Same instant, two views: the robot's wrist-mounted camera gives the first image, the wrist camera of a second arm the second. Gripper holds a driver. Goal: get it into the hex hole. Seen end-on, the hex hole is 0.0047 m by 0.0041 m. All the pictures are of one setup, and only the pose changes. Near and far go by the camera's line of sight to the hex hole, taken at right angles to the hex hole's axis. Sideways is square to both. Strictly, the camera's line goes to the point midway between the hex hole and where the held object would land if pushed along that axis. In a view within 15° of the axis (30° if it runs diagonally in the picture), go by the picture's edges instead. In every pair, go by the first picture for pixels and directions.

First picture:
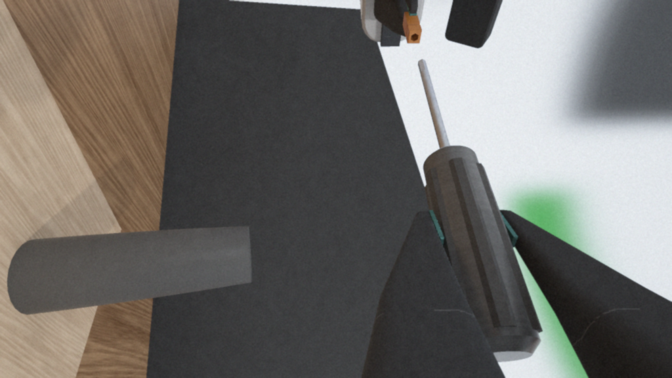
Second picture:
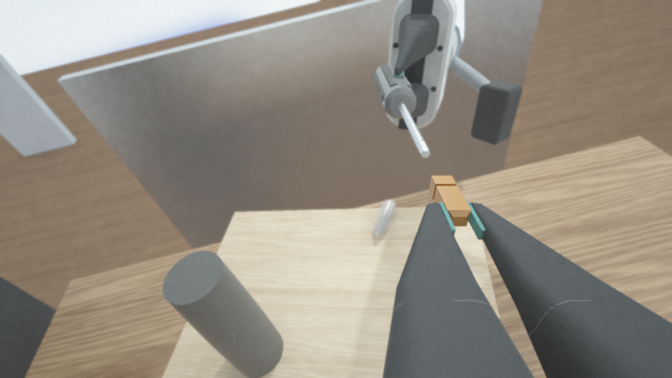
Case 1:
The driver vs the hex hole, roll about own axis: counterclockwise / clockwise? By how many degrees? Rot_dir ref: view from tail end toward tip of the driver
0 degrees

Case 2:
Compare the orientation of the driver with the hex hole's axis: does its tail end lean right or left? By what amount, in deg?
0 degrees

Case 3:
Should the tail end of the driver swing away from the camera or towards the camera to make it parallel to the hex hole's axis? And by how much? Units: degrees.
0 degrees

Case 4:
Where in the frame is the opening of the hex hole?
(414, 37)

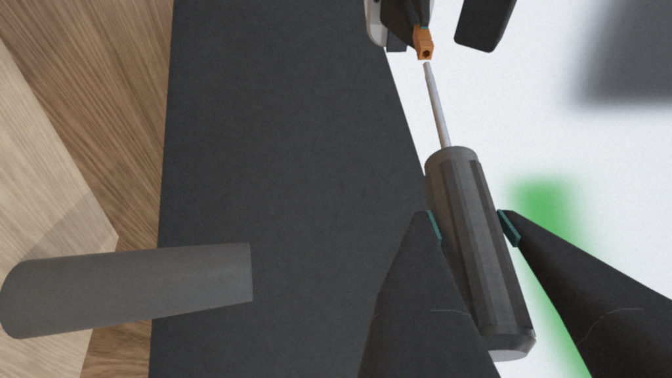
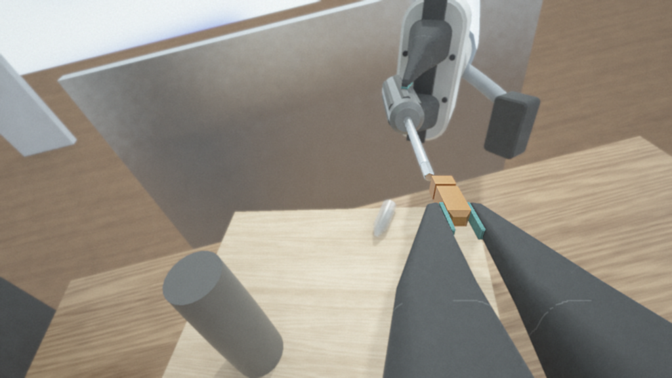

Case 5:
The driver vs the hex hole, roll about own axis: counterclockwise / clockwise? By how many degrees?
20 degrees counterclockwise

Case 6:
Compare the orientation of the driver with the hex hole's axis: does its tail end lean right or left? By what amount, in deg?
0 degrees

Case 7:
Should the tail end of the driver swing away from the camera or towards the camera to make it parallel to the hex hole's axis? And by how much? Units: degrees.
3 degrees away

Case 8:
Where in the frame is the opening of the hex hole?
(426, 53)

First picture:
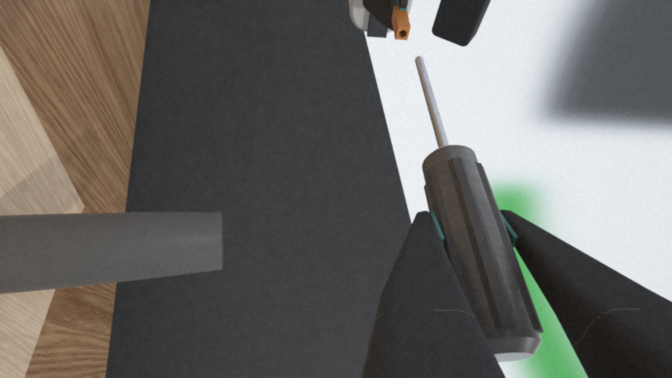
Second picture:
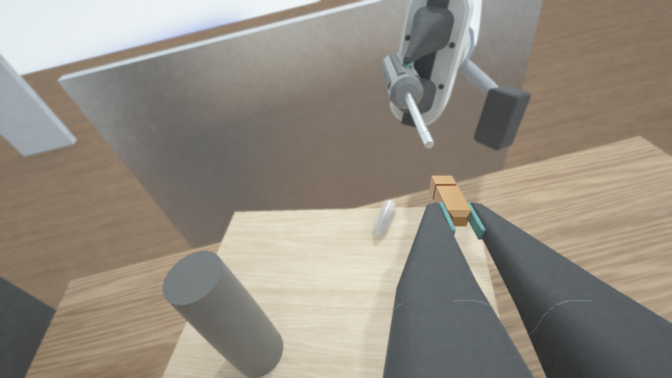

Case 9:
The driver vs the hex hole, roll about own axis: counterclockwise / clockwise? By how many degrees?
5 degrees counterclockwise

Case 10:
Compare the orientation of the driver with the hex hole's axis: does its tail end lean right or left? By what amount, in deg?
2 degrees right

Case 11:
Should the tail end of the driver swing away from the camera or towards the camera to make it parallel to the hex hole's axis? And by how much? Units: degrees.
1 degree away

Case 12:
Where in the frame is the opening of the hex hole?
(402, 33)

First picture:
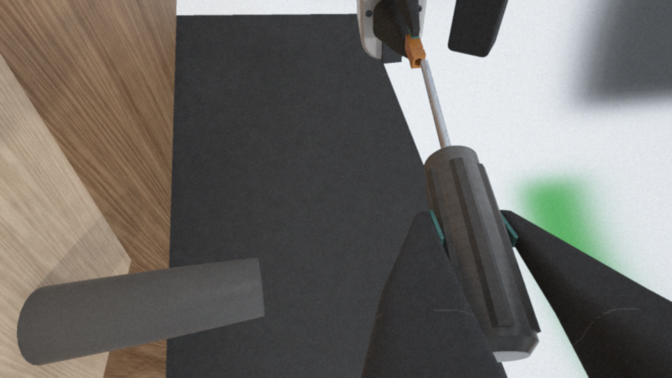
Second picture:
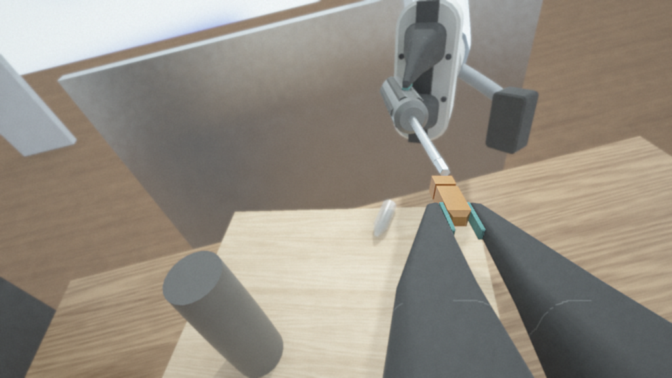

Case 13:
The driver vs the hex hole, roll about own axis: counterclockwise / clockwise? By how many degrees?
3 degrees clockwise

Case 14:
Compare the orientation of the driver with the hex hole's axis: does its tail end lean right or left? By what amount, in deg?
3 degrees left

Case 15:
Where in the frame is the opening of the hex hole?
(418, 62)

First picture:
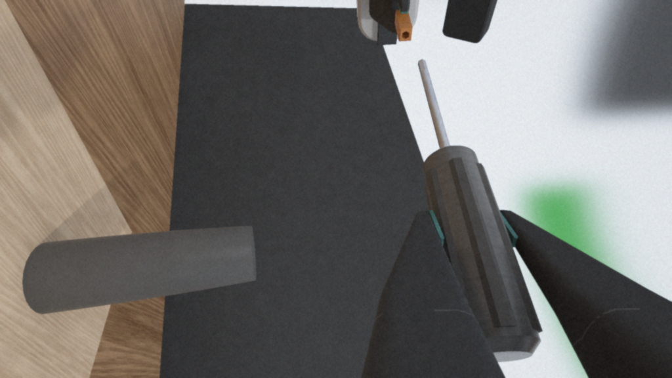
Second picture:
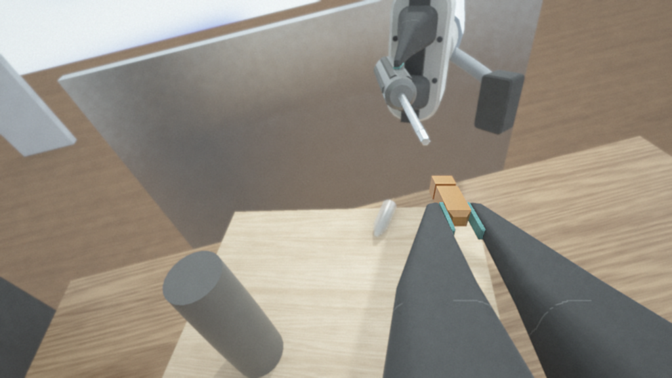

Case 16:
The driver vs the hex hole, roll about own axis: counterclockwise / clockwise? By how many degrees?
2 degrees clockwise

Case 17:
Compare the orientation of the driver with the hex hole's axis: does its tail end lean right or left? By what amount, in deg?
0 degrees

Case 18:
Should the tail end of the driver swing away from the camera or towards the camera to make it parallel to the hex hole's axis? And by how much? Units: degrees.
0 degrees

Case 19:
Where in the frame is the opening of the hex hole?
(405, 35)

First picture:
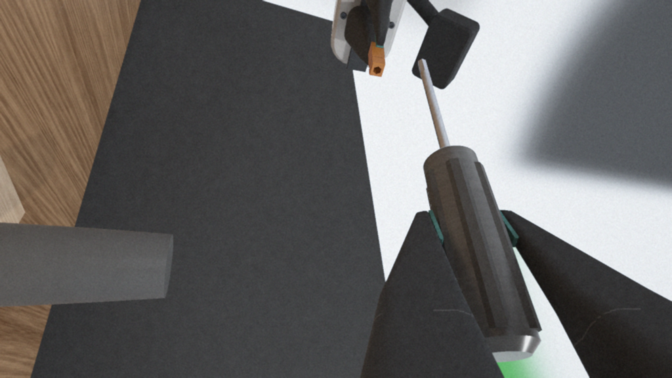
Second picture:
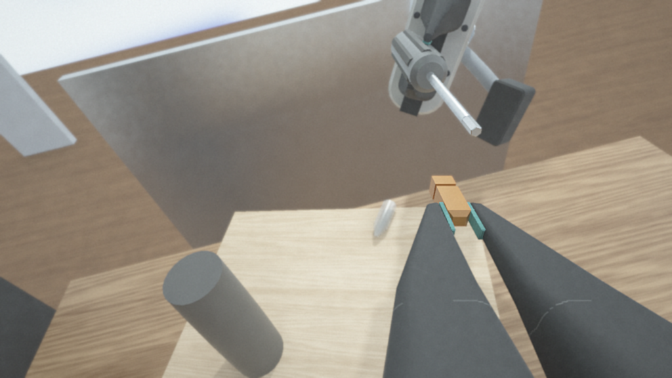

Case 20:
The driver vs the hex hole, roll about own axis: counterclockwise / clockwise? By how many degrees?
18 degrees counterclockwise

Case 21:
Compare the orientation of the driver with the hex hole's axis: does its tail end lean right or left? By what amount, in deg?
2 degrees right

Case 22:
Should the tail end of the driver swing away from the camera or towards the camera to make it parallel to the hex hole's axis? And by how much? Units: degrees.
2 degrees towards

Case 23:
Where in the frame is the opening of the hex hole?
(377, 70)
